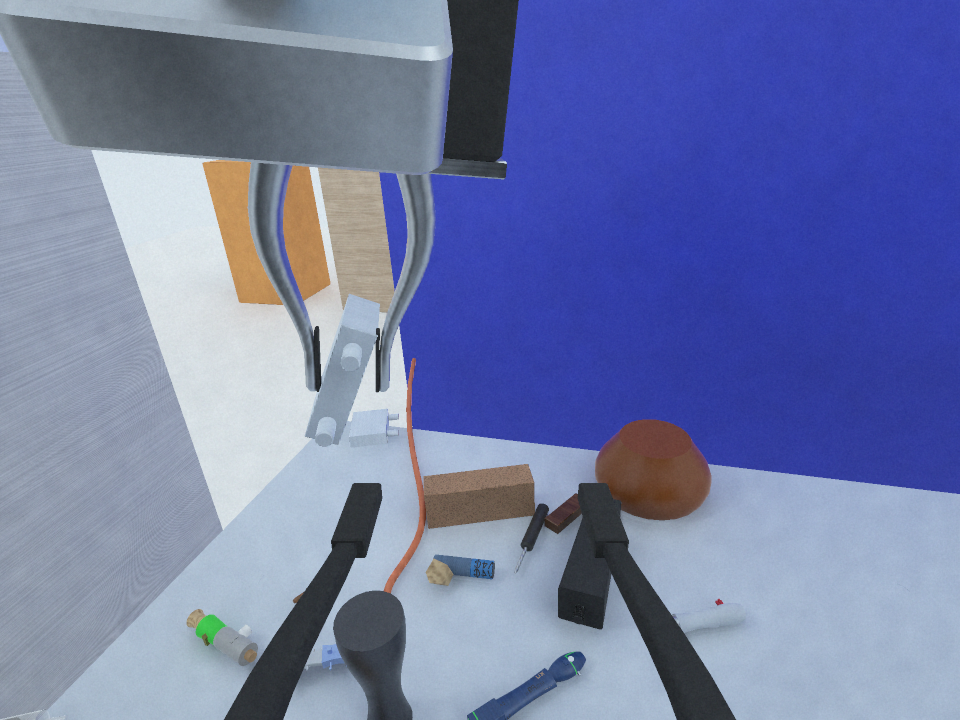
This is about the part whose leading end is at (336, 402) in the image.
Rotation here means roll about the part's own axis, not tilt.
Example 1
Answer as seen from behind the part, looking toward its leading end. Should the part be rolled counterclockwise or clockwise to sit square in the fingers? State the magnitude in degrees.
Clockwise, 17 deg
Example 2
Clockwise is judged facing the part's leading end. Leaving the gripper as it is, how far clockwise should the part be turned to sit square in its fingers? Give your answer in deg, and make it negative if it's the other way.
-17
